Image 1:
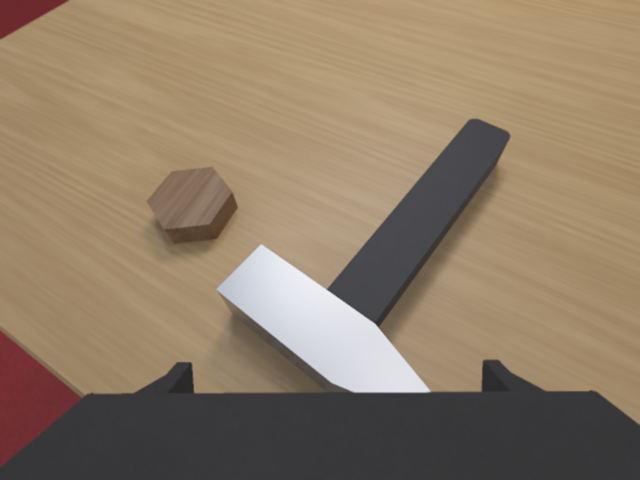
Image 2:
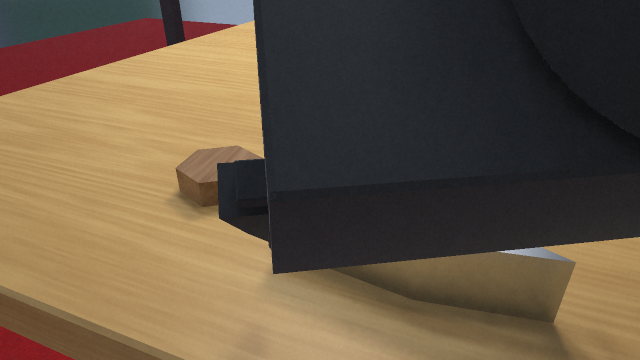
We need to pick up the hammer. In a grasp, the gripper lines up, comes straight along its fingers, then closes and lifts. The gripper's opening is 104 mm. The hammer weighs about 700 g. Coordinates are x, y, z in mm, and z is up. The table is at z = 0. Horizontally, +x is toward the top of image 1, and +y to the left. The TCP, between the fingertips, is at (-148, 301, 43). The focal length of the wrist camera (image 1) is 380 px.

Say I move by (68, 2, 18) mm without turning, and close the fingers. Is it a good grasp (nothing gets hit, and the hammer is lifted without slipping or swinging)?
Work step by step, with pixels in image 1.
Open fingertips: (202, 202) and (452, 197)
Their height above the table: 60 mm
Way in: clear.
Between the pads: nothing. They close 42 mm to the side of it.
Answer: No.

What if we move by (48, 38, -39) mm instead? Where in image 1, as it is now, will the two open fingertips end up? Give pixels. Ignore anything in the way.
(161, 300) and (360, 297)

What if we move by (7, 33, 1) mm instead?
(111, 360) and (387, 358)
